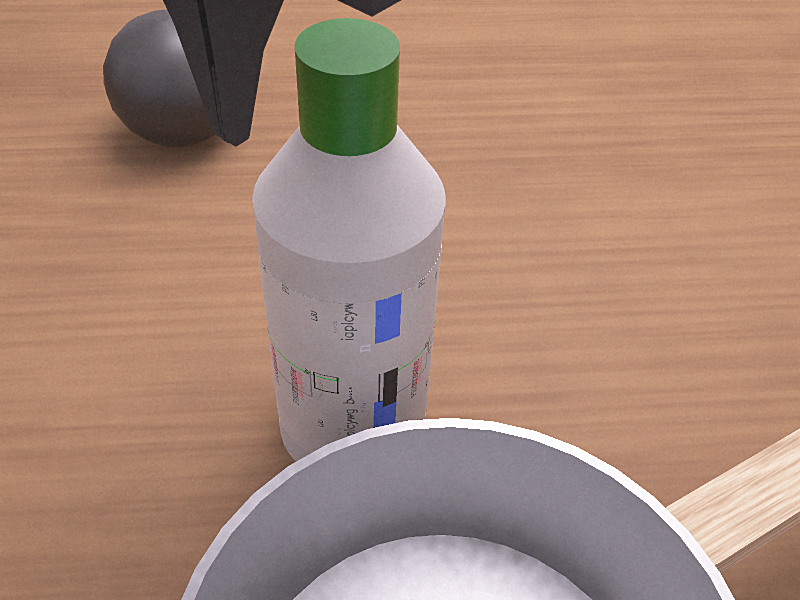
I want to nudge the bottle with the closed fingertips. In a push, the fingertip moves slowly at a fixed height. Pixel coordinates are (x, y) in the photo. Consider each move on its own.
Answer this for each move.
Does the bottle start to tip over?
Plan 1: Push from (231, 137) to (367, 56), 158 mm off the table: Yes.
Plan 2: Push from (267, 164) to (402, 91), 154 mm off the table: Yes.
